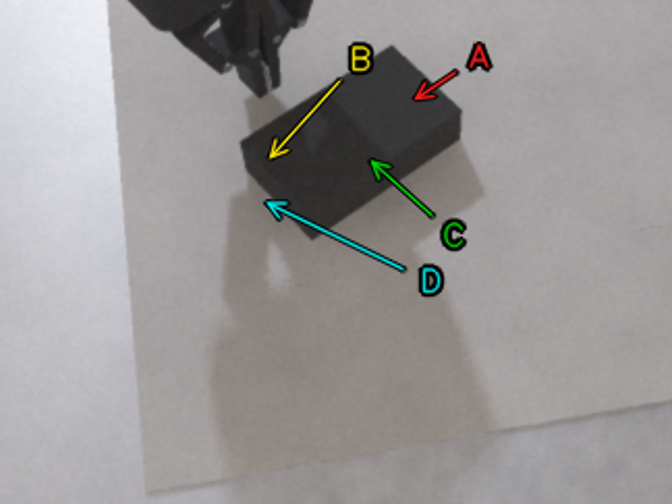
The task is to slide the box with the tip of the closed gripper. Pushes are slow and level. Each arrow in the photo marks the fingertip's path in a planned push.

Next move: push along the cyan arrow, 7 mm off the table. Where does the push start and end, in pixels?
From (403, 269) to (268, 203)

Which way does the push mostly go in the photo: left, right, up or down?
left

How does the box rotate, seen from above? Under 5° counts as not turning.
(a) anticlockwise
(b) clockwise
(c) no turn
b
